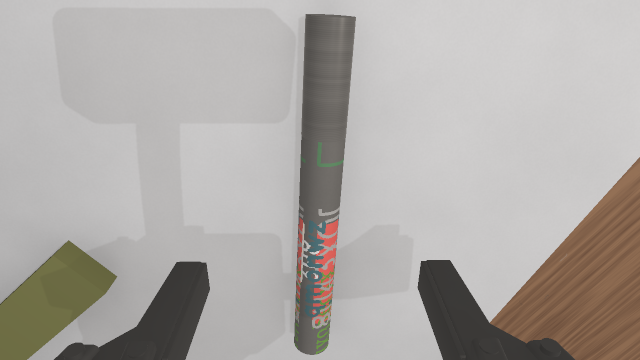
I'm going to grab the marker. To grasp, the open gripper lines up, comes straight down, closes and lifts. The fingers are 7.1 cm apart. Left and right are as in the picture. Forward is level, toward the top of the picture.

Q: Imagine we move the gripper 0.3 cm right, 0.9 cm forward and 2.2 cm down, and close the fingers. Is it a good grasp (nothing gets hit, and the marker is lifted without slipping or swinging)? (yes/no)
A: no

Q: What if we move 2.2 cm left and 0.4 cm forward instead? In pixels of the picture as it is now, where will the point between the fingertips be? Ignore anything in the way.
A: (247, 264)

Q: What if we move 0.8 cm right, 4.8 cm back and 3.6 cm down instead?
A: (331, 309)

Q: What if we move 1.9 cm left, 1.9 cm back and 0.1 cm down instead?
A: (261, 316)

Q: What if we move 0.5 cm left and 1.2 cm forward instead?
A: (297, 244)

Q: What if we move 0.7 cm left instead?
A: (294, 275)

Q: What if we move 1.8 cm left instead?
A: (259, 275)
